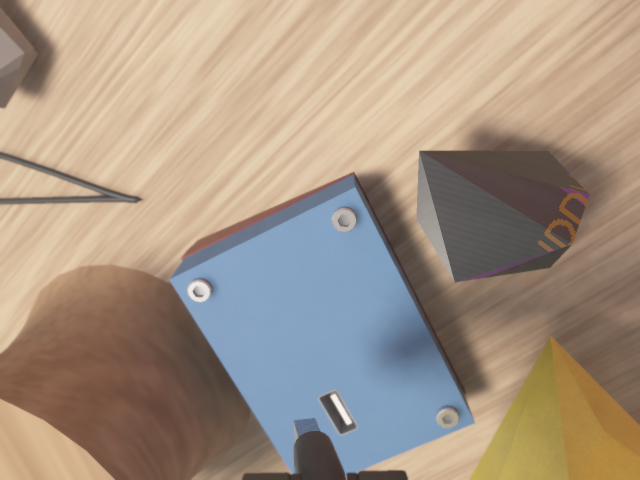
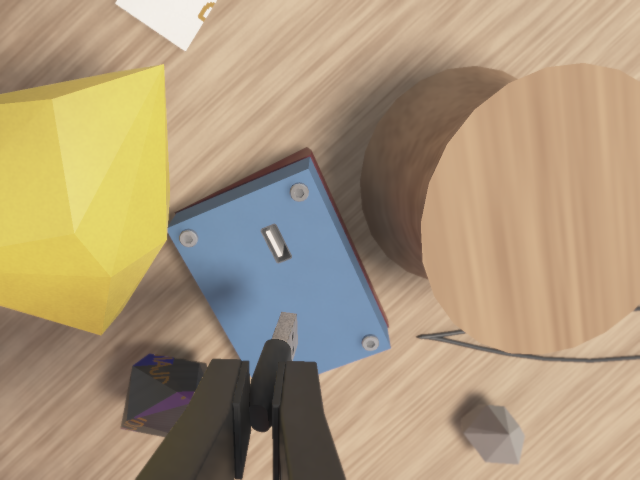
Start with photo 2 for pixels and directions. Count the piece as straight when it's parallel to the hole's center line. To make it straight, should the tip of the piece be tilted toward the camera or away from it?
The tip should be tilted 15° away from the camera.
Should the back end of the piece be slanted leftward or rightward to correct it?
It should be slanted rightward.
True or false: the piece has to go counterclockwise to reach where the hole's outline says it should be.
True.
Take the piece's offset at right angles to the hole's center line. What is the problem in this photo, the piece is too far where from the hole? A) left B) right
B
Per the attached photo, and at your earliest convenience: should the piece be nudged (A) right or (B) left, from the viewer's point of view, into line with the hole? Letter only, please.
B
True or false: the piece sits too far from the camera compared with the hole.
True
